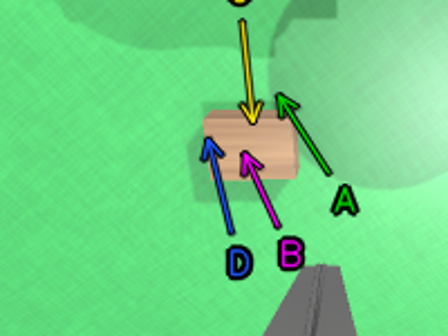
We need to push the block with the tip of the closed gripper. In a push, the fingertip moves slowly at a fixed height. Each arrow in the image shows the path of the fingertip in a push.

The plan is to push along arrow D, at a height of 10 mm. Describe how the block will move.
It slides, and turns clockwise by about 40° (seen from above).
